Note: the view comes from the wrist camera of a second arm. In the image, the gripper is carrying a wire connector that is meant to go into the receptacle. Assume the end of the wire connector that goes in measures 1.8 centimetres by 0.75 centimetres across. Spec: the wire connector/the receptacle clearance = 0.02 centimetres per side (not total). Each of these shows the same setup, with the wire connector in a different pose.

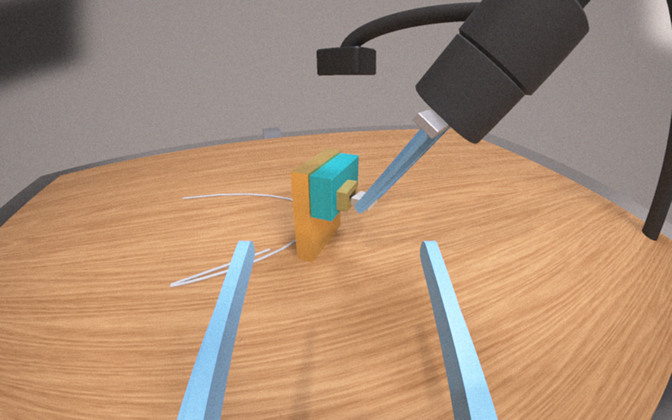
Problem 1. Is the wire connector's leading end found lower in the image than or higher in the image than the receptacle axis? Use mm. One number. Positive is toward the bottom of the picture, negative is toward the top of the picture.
0.9

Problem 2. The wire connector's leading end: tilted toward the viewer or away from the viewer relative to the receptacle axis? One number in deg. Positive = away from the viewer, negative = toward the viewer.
10

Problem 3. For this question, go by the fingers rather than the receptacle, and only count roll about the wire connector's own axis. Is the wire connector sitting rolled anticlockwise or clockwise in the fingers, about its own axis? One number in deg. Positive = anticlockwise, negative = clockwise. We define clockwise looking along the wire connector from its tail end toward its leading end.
0
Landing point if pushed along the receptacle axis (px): (351, 196)

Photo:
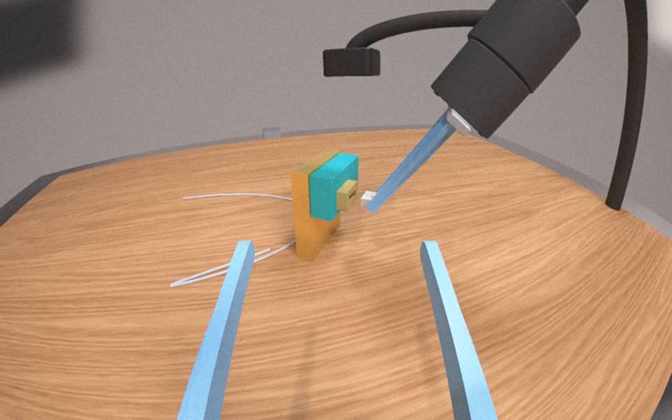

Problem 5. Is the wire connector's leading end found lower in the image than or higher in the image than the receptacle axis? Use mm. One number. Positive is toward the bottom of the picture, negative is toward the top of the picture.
0.0

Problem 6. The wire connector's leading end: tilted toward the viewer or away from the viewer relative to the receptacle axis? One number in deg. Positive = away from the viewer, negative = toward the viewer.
0

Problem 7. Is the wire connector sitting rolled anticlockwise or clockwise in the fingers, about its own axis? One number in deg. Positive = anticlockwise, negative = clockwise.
0
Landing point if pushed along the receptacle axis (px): (352, 196)

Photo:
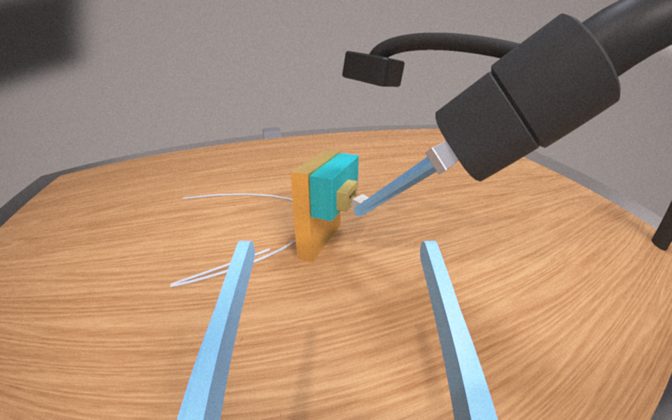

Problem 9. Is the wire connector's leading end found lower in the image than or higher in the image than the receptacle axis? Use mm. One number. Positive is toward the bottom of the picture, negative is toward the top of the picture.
2.6

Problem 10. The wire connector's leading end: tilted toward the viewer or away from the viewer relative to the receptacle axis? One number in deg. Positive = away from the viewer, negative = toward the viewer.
10

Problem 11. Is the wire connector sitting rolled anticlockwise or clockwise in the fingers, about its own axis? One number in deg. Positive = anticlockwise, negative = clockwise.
-4
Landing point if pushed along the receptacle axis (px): (353, 199)

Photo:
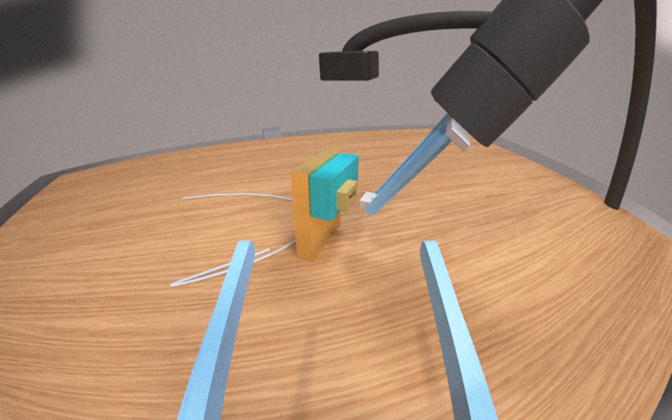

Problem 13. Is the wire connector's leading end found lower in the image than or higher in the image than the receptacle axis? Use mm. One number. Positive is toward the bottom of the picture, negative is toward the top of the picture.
1.1

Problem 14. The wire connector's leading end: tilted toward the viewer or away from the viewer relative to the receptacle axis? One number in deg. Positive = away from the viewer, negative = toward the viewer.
1

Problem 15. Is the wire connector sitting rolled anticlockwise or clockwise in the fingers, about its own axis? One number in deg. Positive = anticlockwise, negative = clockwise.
0
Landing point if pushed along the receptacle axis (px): (352, 197)

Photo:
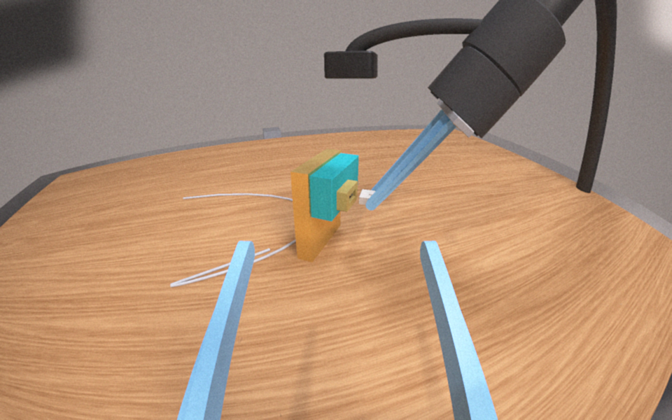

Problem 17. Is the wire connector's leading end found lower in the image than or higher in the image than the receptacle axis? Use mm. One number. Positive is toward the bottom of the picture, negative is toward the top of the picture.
-1.1

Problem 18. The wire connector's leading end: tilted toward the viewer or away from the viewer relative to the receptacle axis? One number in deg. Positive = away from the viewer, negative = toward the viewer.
-8

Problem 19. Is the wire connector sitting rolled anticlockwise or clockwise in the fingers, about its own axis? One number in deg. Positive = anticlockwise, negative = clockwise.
0
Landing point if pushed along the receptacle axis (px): (354, 195)

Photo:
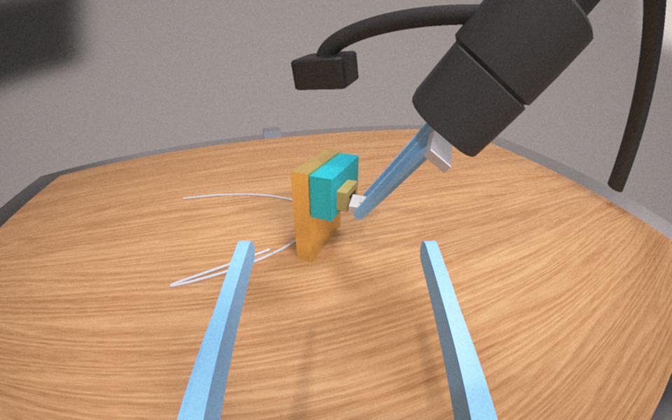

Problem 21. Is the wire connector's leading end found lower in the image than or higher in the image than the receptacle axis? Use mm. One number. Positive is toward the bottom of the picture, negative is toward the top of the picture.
6.8

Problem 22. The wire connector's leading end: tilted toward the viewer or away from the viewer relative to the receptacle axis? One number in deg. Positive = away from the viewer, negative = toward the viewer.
-9

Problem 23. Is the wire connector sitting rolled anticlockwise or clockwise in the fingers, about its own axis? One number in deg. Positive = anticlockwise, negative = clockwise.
0
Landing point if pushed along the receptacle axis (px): (349, 202)

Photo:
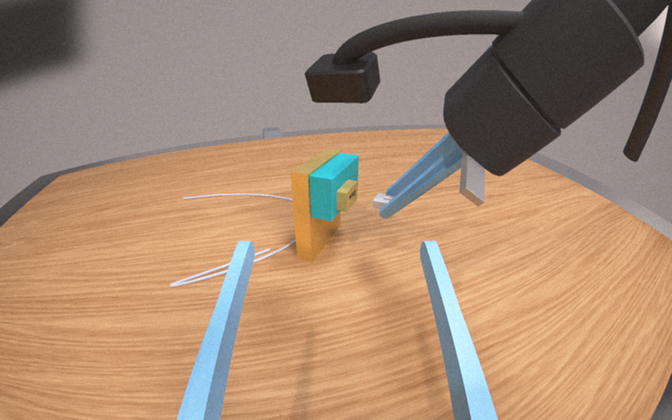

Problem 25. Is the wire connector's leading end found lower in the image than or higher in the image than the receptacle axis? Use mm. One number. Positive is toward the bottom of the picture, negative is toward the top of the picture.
0.0

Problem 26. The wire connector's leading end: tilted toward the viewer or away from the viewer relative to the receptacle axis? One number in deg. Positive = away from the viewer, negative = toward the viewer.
0

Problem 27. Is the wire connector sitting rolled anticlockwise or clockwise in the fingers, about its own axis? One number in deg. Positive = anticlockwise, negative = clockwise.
-24
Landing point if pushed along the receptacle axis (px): (352, 196)

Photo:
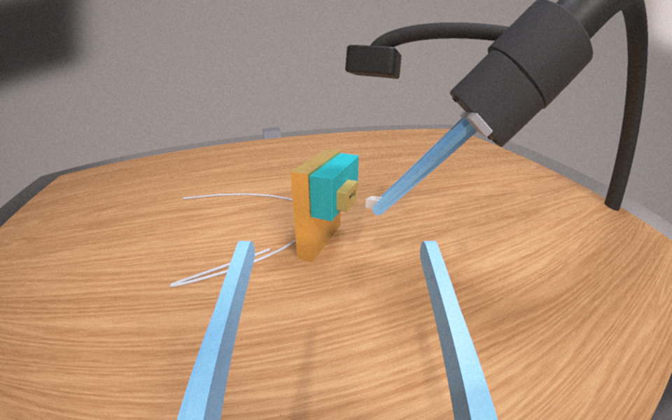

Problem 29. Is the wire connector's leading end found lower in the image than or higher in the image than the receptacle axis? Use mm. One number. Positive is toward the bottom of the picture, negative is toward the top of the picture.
2.4

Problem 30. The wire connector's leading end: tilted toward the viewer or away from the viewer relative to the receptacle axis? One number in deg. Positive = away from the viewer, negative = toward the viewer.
2

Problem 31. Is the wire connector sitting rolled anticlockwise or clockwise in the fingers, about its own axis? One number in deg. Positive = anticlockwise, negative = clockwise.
-7
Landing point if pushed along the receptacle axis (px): (350, 198)
